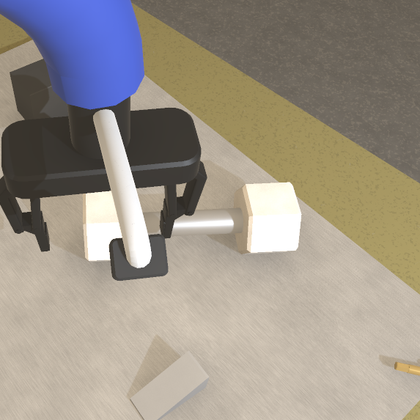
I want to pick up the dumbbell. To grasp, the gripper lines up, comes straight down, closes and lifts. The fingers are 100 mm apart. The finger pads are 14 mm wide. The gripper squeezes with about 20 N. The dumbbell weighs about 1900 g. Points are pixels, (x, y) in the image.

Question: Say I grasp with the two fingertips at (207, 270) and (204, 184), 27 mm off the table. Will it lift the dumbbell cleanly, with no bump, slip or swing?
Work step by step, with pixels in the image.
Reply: Way in: clear.
The fingers overlap it by 17 mm from their tips.
Width at the pads: 25 mm
Once gripped, the pads press on it about 5° from head-on.
Weight: about 1900 g
Center of mass: (188, 222), 18 mm horizontally from the middle of where it's gripped
That's more twist than the pads can resist.
Answer: No.
